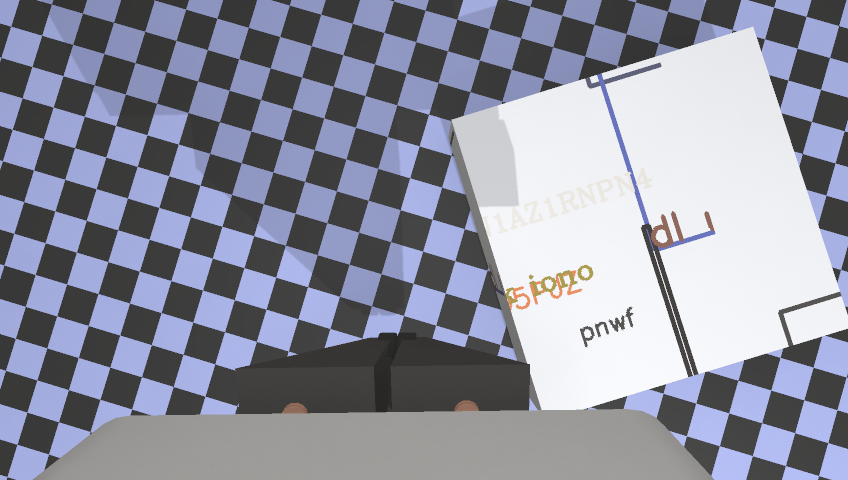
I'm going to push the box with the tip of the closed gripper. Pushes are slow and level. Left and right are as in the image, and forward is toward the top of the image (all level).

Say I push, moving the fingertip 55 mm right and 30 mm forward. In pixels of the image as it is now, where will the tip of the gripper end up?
[574, 260]

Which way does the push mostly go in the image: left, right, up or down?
right

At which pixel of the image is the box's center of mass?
[632, 224]

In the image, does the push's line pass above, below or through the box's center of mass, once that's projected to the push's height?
Through it

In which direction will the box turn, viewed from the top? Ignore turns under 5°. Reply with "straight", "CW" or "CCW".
straight
